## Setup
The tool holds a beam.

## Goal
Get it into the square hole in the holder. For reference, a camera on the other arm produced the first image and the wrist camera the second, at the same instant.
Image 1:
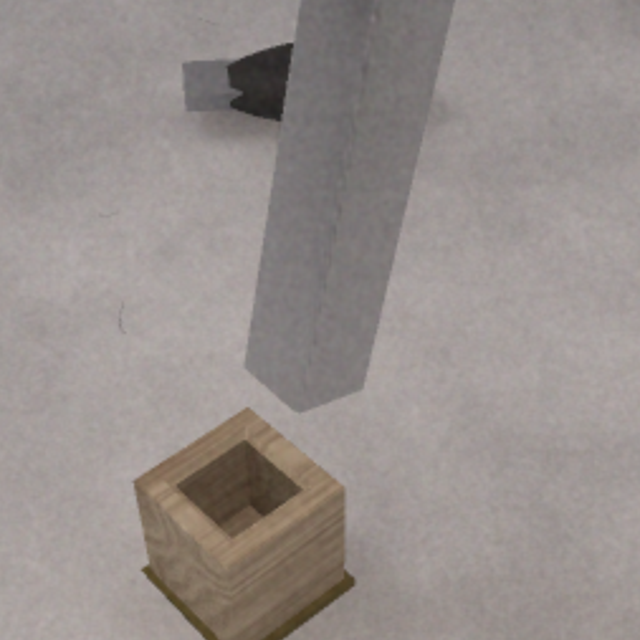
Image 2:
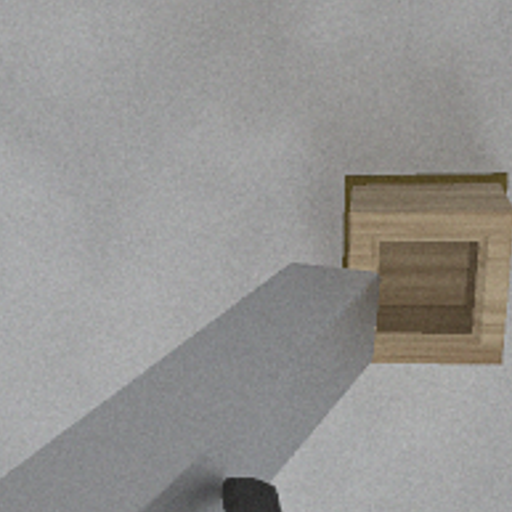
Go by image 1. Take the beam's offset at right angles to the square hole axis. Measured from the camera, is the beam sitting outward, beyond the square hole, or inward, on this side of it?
Outward

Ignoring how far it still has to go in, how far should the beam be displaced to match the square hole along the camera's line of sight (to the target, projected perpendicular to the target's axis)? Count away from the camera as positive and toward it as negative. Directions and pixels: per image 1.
-9.4 mm

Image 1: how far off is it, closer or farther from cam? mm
farther, 9.4 mm

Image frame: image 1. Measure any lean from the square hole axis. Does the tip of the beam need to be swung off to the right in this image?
Yes.

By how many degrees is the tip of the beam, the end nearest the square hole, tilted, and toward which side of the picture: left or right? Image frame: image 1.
11° to the left

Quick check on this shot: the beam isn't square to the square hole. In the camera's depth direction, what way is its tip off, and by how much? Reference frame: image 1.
Toward the camera, 9°

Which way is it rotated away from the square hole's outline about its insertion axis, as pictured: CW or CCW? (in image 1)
CW

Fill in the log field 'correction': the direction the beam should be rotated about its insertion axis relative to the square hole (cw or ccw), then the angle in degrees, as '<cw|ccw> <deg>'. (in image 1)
ccw 3

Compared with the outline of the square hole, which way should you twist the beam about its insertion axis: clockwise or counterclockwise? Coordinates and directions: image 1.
Twist it counterclockwise.

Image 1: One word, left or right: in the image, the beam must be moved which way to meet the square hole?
left
